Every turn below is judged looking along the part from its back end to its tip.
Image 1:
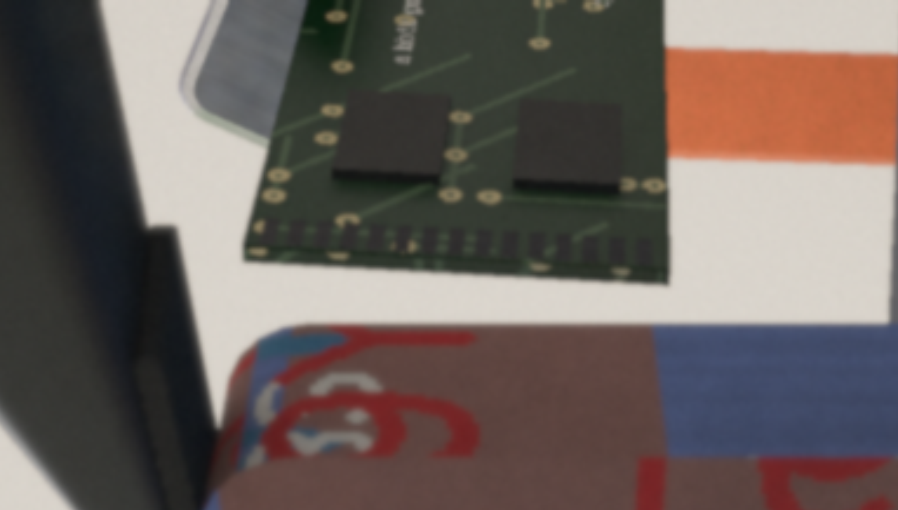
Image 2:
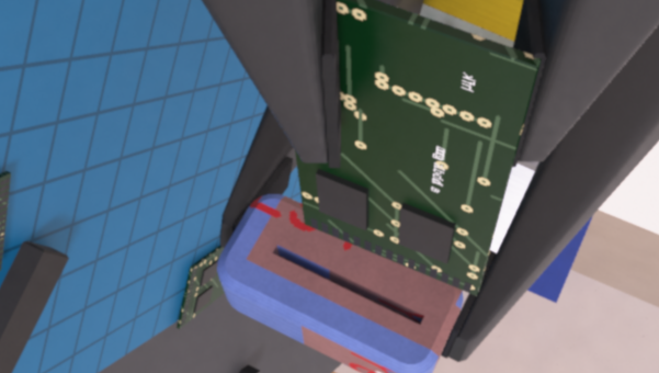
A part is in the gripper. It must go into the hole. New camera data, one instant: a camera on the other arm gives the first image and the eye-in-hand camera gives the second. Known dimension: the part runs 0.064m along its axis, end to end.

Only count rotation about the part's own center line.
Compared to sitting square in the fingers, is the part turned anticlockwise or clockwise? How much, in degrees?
clockwise, 25°
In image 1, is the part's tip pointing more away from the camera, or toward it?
toward
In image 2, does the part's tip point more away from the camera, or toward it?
away
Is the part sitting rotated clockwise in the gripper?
yes
